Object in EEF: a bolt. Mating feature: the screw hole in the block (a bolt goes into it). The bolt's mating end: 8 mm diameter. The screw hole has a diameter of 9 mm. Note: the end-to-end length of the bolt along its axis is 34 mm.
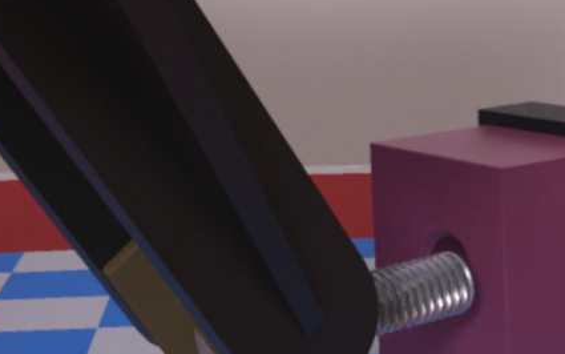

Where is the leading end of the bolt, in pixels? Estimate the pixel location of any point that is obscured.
x=455, y=281

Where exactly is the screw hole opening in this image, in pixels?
x=445, y=271

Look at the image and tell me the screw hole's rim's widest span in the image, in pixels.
70 px

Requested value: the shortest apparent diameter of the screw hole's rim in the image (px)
41 px

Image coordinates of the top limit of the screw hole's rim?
x=438, y=237

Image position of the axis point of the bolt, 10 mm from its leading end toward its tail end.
x=391, y=298

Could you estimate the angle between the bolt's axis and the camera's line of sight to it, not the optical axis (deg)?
55°

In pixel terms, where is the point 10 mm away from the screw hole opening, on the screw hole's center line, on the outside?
x=383, y=284

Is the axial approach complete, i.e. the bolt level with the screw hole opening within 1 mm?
No

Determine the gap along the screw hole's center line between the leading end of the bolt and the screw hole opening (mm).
3.2 mm

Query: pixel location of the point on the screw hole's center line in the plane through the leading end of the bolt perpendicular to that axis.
x=426, y=275

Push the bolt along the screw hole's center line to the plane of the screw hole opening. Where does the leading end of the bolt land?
x=475, y=277

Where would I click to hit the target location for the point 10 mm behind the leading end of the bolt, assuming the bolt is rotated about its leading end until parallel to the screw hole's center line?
x=391, y=295

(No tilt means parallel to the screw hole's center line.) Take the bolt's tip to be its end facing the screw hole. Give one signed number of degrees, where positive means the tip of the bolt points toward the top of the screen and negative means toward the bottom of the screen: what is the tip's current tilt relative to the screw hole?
2

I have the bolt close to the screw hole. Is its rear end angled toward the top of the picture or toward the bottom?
Bottom

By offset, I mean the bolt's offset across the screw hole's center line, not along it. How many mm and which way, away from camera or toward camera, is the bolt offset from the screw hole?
5.9 mm toward the camera.

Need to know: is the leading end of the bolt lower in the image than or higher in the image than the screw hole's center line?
Lower
